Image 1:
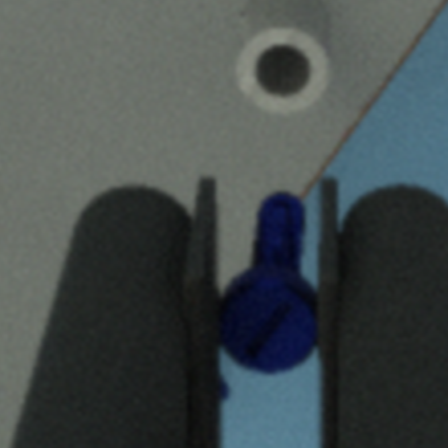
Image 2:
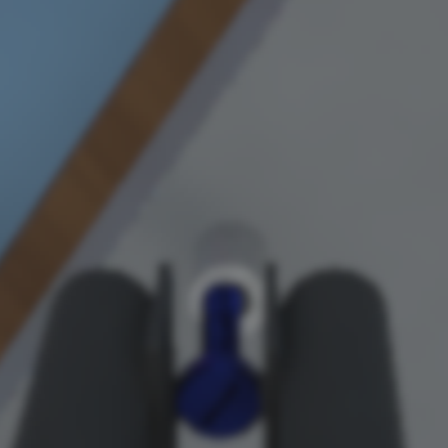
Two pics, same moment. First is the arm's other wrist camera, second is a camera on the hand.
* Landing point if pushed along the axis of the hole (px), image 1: (286, 142)
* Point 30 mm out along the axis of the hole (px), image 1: (271, 232)
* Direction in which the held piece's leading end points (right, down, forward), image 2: [-0.02, -0.30, 0.95]
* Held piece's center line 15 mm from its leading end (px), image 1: (271, 300)
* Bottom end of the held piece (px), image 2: (221, 298)
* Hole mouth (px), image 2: (228, 301)
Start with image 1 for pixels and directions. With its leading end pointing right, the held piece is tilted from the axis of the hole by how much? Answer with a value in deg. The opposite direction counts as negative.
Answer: 1.5
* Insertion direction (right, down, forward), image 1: [0.01, -0.29, 0.96]
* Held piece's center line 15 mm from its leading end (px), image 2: (220, 378)
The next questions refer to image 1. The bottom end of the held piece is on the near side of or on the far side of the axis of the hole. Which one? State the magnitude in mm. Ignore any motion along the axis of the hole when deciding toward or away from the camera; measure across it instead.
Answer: Far side, 7 mm
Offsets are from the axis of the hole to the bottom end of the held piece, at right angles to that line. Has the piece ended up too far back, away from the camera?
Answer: Yes
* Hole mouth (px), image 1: (282, 70)
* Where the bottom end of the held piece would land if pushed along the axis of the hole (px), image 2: (225, 241)
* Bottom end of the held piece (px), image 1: (282, 212)
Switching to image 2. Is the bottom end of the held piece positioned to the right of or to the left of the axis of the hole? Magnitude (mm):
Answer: Left, 1 mm
